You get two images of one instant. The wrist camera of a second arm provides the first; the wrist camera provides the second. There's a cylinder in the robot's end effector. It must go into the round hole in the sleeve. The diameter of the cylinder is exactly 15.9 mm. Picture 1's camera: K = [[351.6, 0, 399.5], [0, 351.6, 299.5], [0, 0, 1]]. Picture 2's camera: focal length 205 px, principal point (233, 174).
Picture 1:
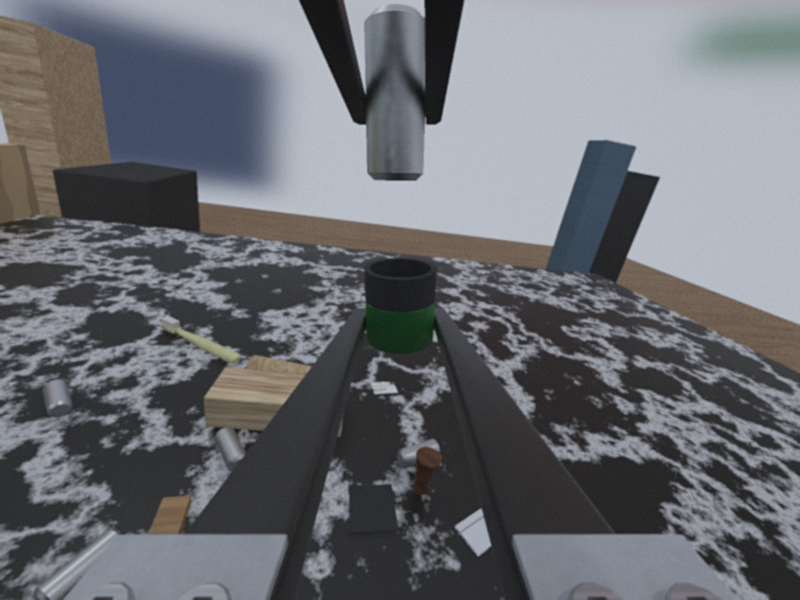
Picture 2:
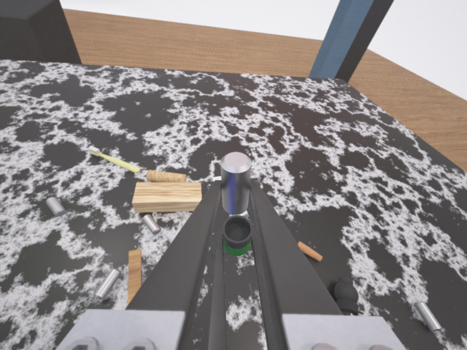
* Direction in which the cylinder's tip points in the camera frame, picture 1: [-0.01, 0.95, 0.33]
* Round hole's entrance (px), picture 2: (237, 228)
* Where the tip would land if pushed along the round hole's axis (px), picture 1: (394, 265)
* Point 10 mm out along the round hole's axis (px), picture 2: (237, 221)
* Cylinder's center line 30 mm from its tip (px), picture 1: (395, 56)
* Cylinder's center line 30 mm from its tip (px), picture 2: (235, 171)
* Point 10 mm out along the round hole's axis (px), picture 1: (400, 234)
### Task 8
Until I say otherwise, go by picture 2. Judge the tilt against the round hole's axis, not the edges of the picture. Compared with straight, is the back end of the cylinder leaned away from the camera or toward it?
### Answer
Away from the camera
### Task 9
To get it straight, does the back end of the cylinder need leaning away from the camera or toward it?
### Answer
Toward the camera
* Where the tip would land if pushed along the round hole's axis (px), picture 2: (234, 225)
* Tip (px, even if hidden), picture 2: (235, 206)
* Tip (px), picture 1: (395, 180)
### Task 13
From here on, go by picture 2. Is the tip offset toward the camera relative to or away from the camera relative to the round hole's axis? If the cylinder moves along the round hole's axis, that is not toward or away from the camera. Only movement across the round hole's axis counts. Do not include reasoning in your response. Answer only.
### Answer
Away
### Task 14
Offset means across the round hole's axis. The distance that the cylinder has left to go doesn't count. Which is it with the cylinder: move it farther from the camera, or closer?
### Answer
Move it closer to the camera, 2 mm.
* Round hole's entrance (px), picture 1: (400, 267)
